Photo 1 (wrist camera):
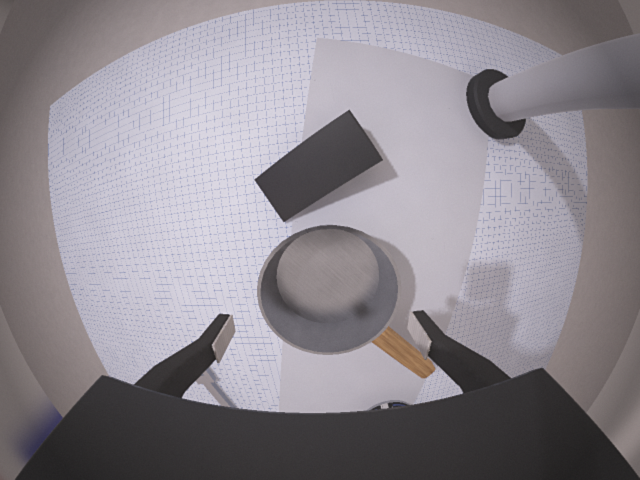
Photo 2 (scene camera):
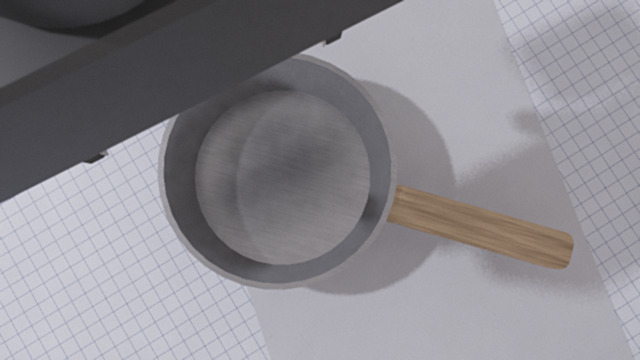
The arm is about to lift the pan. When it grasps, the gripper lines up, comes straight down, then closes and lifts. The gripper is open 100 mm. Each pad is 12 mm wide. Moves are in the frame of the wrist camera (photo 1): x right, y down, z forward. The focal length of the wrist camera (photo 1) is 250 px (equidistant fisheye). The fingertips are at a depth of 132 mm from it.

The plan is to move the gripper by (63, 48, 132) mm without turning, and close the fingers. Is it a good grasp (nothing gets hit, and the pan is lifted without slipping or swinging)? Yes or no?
No

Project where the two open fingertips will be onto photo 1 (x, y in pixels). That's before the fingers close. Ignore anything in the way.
(332, 326) and (417, 320)

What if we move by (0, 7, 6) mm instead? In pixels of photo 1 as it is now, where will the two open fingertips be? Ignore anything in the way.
(238, 330) and (404, 328)

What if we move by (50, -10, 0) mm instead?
(321, 308) and (479, 296)

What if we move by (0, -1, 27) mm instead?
(247, 309) and (395, 306)

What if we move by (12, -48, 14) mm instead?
(257, 239) and (421, 237)

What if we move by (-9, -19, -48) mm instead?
(173, 311) and (431, 311)

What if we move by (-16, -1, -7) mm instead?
(203, 322) and (385, 323)

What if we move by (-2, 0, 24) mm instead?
(242, 311) and (393, 309)

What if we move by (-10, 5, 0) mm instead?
(219, 330) and (391, 330)
